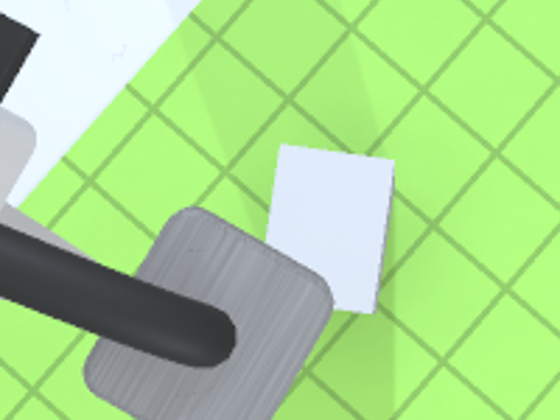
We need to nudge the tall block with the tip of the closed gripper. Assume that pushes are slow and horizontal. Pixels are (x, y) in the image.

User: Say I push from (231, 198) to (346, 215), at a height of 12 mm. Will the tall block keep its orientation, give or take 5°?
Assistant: No
